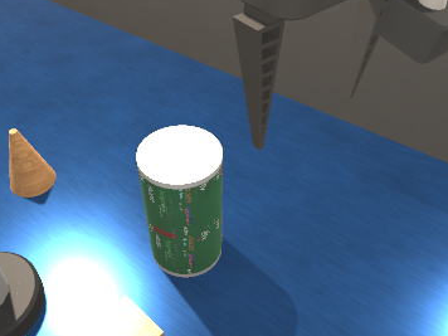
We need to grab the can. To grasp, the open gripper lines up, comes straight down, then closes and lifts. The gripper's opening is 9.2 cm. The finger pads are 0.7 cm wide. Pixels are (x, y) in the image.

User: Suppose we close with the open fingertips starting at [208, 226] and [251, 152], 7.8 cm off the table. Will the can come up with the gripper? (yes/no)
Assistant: no
